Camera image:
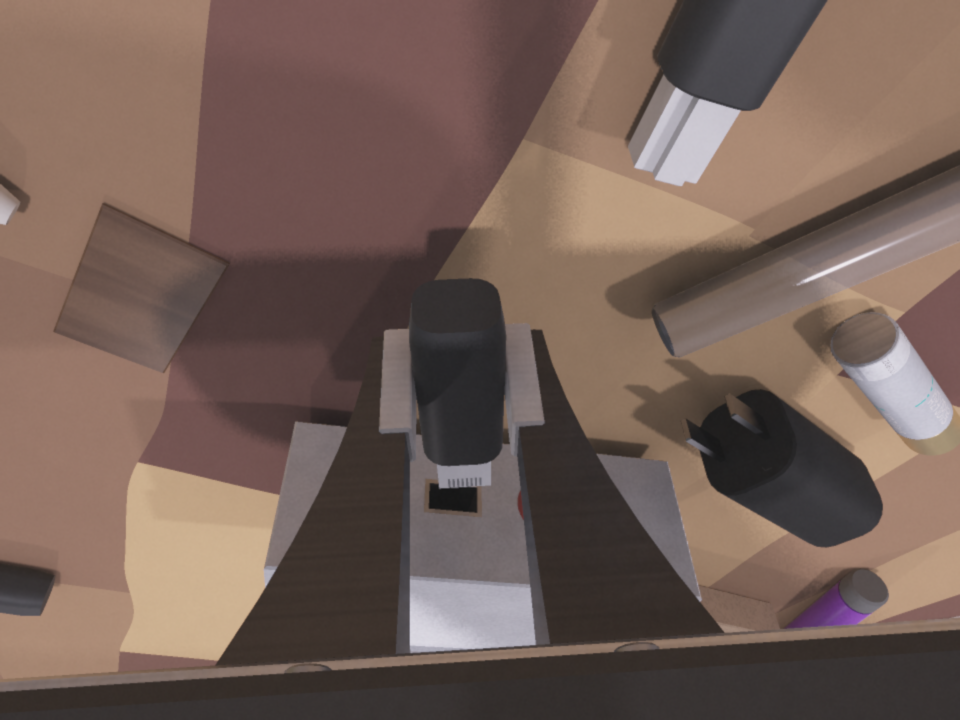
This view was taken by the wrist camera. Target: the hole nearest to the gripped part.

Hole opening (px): (453, 497)
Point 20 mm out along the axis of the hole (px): (468, 453)
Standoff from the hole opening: 15.8 mm

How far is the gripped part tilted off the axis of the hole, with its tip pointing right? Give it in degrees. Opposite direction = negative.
12

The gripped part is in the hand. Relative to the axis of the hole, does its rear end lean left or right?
Left
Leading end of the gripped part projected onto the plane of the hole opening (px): (452, 508)

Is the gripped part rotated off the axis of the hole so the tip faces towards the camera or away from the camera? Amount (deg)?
Away, 4 degrees

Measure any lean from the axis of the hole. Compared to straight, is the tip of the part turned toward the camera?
No

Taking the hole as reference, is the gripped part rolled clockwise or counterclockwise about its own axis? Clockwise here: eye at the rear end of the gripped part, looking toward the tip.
Counterclockwise
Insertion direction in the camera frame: [-0.21, 0.66, 0.73]
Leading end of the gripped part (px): (464, 474)
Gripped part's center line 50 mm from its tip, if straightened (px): (518, 322)

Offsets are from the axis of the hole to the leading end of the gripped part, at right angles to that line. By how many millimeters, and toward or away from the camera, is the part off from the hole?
2.9 mm toward the camera.

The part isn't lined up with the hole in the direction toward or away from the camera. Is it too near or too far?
Too near
